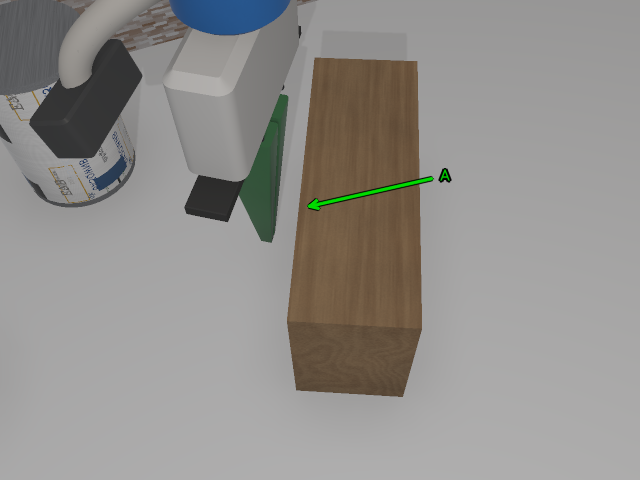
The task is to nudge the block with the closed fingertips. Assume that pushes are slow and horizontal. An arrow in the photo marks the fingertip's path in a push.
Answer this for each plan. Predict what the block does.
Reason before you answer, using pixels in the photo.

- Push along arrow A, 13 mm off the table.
Center of mass: (357, 223)
Path: (431, 178) to (309, 206)
Looking along the push, its line passes 42 mm right of the center of mass.
Pushing on the right turns it counterclockwise.
Answer: It slides, and turns counterclockwise by about 40° (seen from above).
